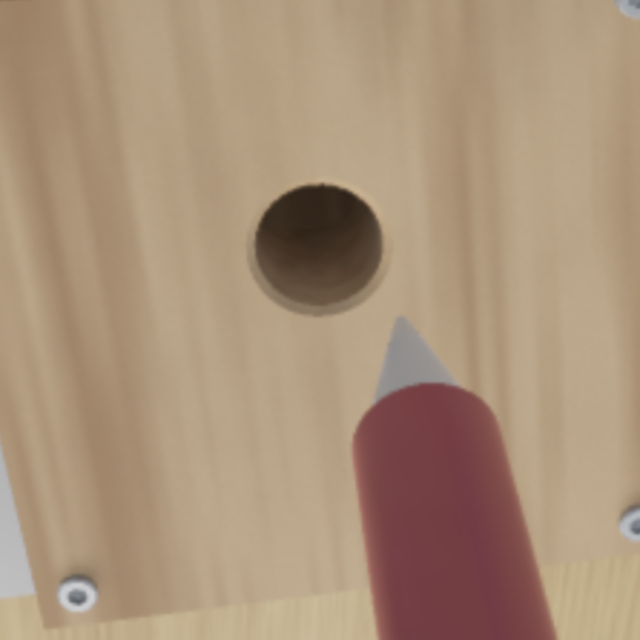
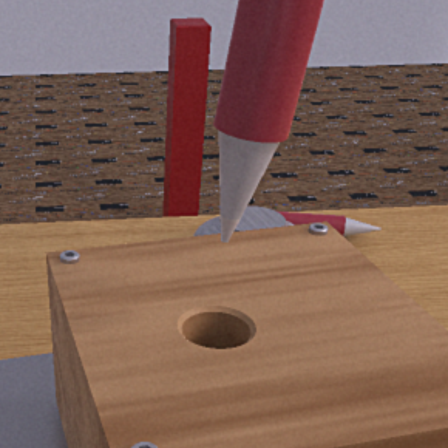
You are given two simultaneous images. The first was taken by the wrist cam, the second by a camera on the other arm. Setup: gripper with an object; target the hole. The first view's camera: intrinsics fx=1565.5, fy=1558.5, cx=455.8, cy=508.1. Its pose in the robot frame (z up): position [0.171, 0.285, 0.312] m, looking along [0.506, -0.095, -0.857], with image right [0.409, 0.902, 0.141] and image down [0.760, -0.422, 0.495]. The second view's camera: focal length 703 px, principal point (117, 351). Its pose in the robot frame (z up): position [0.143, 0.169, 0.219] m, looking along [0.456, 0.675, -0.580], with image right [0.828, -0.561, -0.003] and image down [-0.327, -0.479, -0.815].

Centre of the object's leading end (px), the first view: (401, 321)
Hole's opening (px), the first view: (319, 248)
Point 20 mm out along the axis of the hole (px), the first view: (332, 312)
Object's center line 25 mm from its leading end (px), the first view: (427, 448)
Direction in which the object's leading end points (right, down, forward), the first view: [-0.13, -0.60, 0.79]
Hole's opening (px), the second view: (216, 326)
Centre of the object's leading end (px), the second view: (224, 241)
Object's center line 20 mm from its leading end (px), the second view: (245, 152)
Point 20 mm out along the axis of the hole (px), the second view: (224, 246)
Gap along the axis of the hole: 17.0 mm
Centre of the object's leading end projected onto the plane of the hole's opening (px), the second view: (218, 306)
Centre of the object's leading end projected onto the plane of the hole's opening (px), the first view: (385, 267)

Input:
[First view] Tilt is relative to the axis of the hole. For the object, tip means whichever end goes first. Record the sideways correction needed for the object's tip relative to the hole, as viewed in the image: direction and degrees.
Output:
Left, 2°

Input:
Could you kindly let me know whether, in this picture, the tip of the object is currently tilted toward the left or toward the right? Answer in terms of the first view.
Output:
The tip is tilted toward the right.

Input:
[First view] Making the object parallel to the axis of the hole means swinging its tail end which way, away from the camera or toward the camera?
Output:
Toward

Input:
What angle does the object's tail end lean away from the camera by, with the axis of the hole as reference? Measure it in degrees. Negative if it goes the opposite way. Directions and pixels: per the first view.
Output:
7

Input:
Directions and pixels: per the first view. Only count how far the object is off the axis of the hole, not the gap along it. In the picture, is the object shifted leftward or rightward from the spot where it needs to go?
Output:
It's shifted rightward.

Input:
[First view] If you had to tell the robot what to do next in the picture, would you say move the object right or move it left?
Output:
I'd say move it left.

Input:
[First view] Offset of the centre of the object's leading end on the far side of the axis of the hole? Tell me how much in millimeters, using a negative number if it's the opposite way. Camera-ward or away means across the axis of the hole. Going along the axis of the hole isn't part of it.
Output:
4.2

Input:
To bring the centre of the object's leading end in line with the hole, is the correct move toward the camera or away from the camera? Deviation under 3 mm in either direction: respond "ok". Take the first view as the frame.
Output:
Toward

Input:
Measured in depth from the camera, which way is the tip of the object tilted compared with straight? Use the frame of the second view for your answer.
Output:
Toward the camera

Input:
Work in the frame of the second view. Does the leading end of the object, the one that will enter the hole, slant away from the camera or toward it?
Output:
toward

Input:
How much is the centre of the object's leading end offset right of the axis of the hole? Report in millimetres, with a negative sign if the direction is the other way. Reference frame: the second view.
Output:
0.0
